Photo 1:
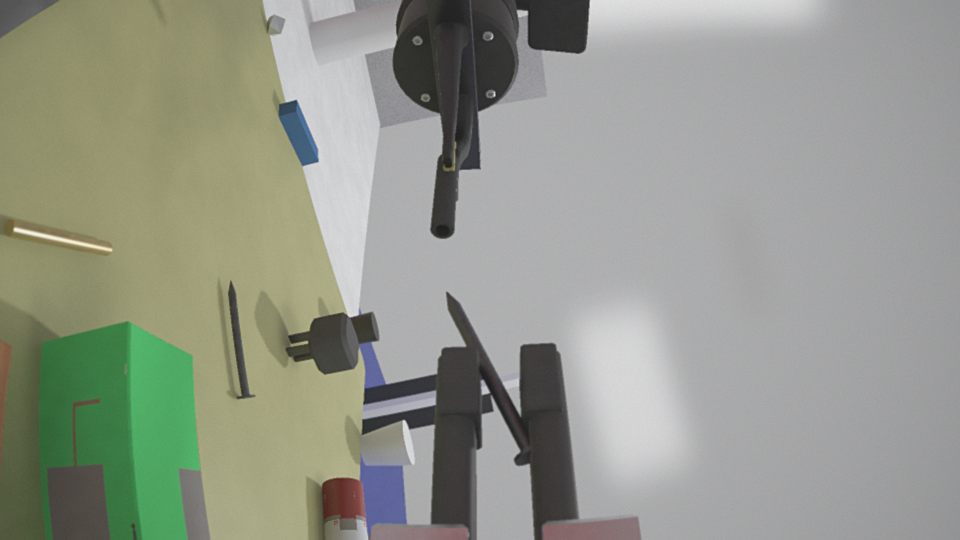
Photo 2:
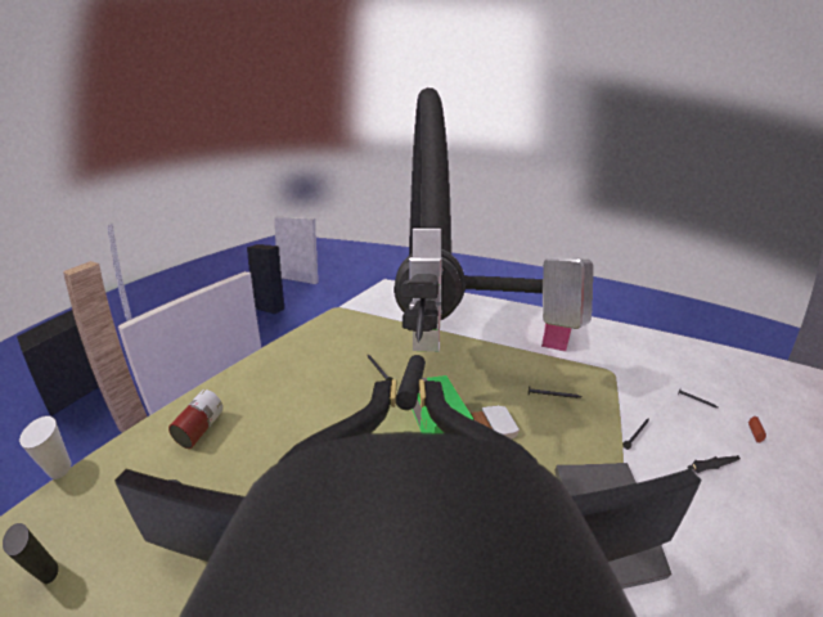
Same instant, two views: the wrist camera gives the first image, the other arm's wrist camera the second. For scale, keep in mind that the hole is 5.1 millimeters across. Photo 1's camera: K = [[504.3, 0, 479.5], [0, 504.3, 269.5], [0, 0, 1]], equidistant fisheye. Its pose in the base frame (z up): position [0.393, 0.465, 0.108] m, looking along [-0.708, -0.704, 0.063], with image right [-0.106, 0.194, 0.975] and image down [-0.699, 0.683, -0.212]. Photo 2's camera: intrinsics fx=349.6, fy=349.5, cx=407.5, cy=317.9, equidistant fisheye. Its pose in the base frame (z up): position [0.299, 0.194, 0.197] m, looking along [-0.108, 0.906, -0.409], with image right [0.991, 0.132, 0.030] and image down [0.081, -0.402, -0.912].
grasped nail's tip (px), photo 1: (446, 292)
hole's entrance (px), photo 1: (442, 230)
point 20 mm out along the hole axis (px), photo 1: (439, 274)
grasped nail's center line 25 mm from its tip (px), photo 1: (479, 356)
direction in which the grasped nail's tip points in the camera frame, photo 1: [-0.39, -0.66, 0.64]
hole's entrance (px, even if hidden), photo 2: (417, 362)
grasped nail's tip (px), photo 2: (418, 342)
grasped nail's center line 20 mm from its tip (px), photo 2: (420, 320)
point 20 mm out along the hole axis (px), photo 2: (420, 349)
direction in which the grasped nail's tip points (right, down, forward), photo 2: [-0.09, 0.58, -0.81]
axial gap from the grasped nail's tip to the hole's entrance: 25.6 mm
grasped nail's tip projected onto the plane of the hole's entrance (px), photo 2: (413, 357)
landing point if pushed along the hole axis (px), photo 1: (449, 234)
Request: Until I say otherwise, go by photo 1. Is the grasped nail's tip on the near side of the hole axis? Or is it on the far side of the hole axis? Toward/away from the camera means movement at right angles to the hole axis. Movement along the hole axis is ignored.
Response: far side
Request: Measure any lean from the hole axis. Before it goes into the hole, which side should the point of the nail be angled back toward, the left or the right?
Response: It should be angled back toward the right.
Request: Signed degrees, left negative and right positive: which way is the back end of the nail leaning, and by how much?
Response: +23°
